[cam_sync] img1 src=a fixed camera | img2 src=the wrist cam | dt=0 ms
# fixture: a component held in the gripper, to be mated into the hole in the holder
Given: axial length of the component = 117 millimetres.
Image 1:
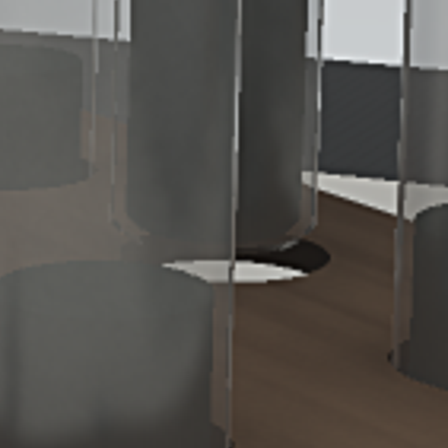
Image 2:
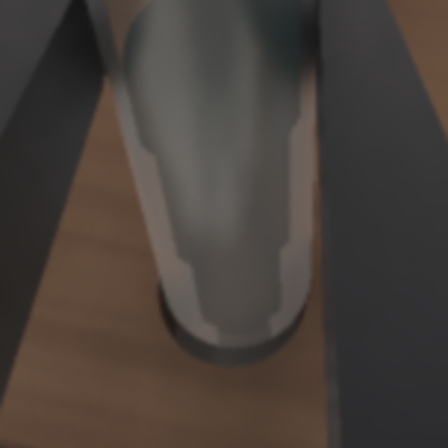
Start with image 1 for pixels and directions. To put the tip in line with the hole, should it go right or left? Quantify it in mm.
right, 1.3 mm
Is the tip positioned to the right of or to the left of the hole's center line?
left
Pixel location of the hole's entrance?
(224, 253)
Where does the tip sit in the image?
(212, 229)
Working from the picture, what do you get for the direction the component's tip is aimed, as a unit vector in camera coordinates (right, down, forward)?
[-0.02, 0.98, 0.19]
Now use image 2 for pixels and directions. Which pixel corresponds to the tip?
(237, 274)
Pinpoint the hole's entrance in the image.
(233, 289)
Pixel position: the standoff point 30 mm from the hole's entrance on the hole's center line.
(227, 213)
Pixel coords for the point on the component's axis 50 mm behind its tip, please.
(219, 120)
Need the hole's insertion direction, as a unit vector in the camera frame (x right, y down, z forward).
[-0.02, 0.56, 0.83]
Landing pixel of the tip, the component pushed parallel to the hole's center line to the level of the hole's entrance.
(237, 280)
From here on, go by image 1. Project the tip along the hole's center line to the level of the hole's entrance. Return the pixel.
(211, 254)
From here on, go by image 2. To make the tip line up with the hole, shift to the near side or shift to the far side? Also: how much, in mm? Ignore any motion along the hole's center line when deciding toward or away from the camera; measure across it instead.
near side, 1.2 mm
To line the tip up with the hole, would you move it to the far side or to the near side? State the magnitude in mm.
near side, 1.2 mm
